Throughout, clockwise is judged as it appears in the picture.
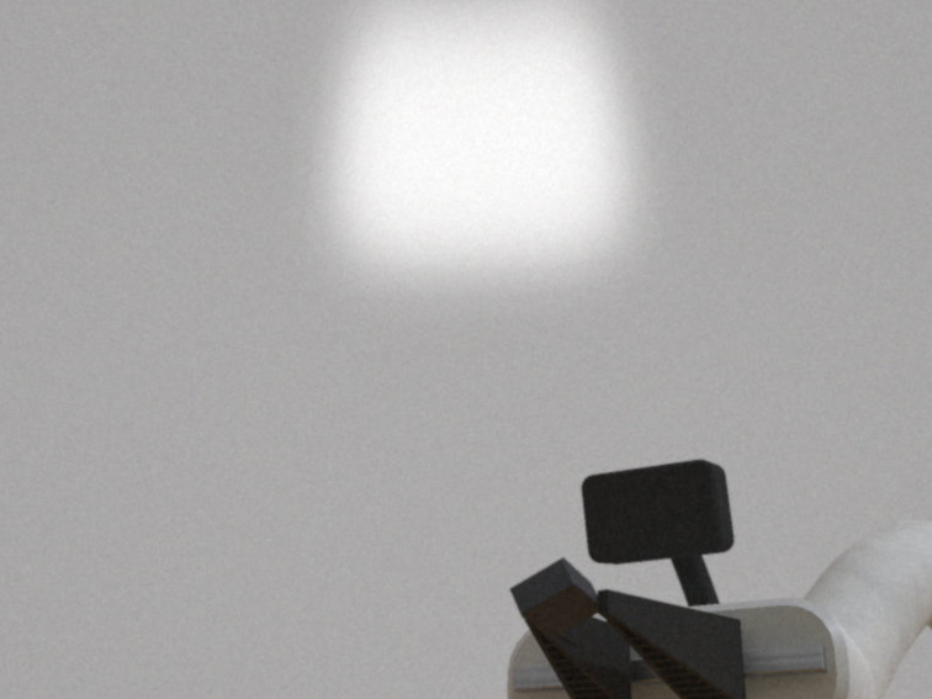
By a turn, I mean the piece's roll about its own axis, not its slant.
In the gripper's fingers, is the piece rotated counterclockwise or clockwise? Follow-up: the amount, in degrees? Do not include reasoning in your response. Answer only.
Counterclockwise, 25°

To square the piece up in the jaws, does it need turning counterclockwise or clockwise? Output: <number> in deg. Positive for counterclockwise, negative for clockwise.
-25
